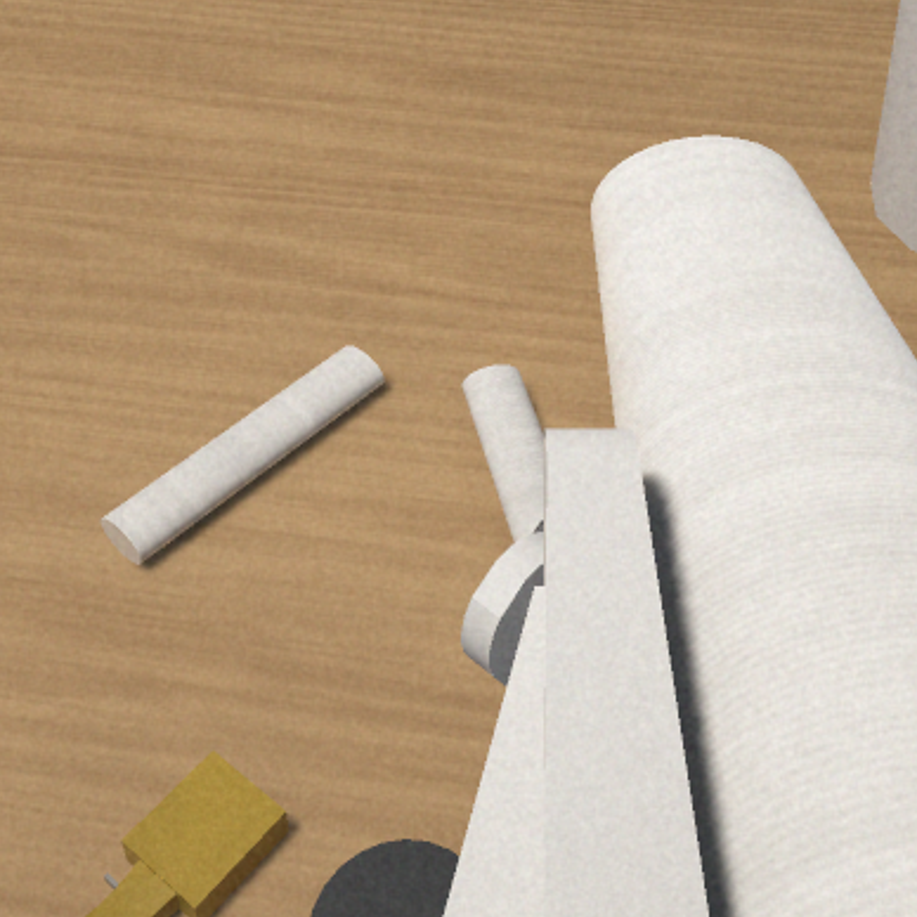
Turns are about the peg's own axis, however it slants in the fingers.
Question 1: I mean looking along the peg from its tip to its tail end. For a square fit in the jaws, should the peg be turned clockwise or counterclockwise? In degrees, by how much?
Counterclockwise, 8.3°
